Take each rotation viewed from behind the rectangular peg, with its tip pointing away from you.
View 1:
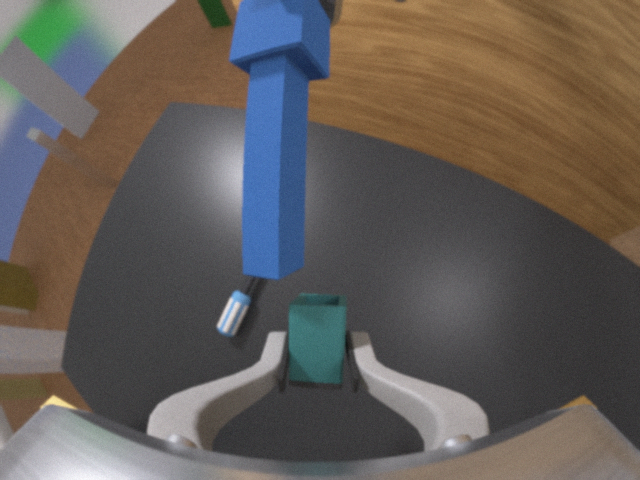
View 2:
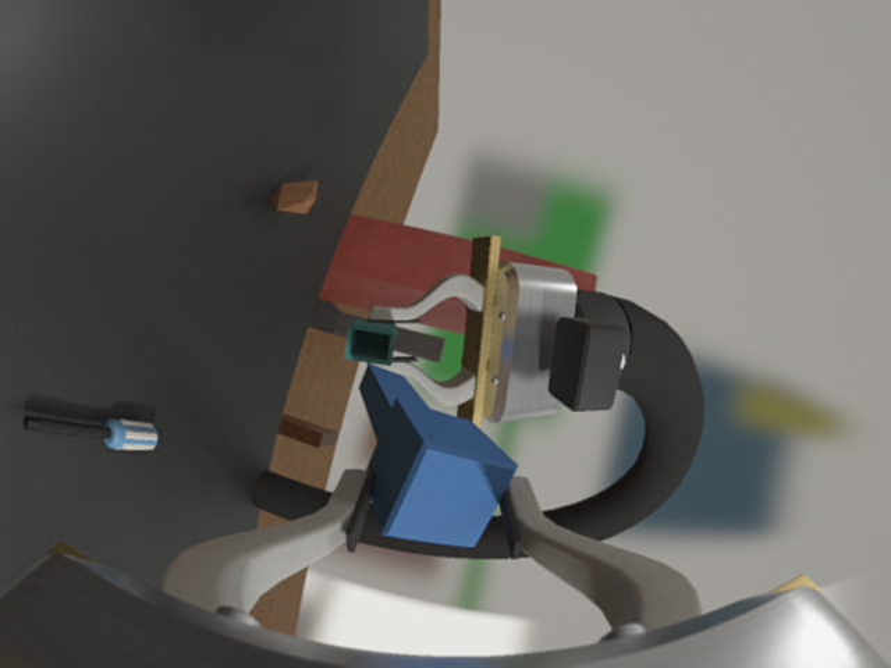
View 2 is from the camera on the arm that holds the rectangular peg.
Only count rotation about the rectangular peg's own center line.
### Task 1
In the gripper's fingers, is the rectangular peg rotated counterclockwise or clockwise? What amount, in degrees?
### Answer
22° clockwise

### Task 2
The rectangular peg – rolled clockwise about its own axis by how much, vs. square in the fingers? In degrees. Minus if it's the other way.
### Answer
+22
